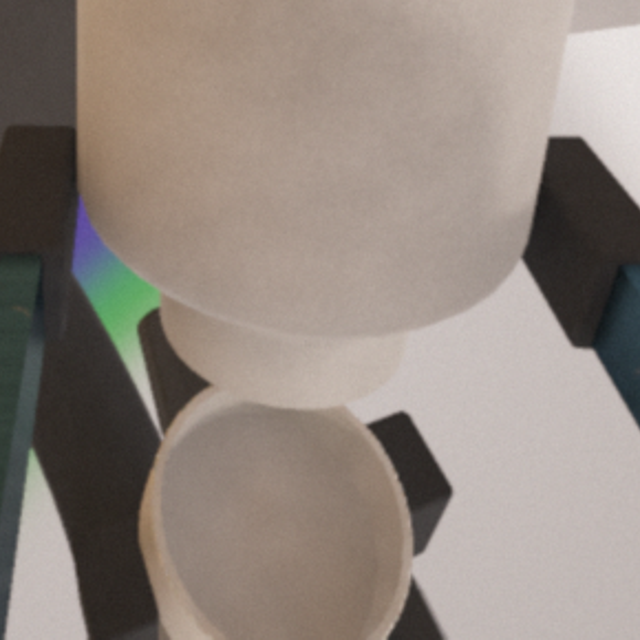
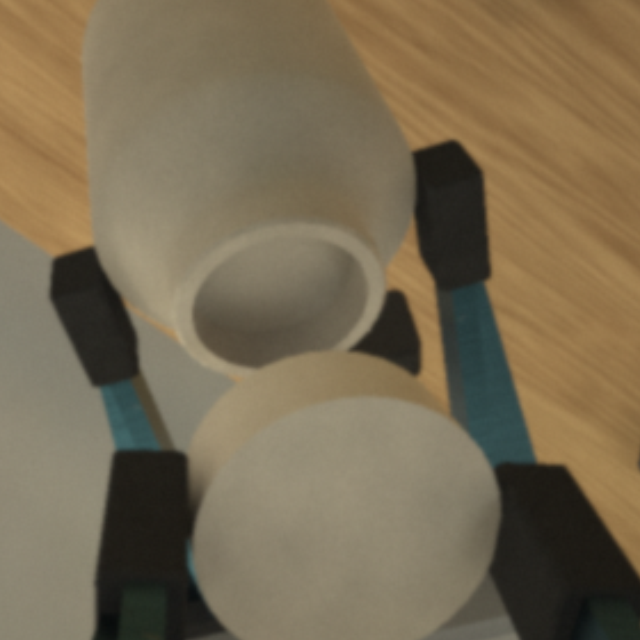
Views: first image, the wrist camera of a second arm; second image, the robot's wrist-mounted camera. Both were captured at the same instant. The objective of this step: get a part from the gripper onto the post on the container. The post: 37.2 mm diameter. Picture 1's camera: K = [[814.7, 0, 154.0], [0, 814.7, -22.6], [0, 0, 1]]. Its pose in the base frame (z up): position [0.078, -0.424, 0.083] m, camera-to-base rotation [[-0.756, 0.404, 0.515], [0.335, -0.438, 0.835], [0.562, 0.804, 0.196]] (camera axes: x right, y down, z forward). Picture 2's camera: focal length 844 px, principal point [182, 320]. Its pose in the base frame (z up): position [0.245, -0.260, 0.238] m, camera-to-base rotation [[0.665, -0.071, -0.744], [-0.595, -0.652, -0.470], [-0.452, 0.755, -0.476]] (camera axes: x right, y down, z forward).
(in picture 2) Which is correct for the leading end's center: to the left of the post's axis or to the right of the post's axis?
Left
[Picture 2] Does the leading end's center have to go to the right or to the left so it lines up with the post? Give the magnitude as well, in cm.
0.15 cm right
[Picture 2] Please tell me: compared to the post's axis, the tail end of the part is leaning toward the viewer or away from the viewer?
Toward
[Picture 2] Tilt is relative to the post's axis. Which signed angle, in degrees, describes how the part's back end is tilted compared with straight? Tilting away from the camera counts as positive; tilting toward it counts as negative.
-23°
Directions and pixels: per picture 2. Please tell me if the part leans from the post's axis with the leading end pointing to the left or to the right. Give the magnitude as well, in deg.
6 deg left
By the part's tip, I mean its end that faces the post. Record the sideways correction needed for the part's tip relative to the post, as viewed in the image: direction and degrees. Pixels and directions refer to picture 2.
Right, 6°
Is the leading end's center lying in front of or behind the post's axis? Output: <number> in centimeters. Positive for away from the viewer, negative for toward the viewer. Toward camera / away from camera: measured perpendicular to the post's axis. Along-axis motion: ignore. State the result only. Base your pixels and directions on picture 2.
0.67
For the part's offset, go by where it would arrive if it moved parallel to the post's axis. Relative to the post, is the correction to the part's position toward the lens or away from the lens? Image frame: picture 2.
Toward the lens
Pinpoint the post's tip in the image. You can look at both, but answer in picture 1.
[280, 315]
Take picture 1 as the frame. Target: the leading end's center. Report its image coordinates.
[281, 507]
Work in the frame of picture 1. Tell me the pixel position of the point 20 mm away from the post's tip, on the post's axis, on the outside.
[270, 418]
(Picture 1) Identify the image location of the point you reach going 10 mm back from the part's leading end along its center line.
[267, 527]
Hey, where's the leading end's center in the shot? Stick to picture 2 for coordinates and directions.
[319, 478]
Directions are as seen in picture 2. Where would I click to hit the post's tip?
[280, 307]
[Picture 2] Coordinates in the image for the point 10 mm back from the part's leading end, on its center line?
[337, 515]
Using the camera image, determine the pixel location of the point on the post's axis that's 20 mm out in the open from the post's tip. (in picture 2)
[306, 395]
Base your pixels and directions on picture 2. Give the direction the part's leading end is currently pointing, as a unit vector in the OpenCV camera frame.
[-0.10, -0.34, 0.94]
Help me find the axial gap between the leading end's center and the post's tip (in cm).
3.07
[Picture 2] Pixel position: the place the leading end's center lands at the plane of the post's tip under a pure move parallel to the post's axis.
[279, 335]
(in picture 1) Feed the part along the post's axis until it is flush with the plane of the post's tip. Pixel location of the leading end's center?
[298, 347]
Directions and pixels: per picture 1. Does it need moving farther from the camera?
Yes.
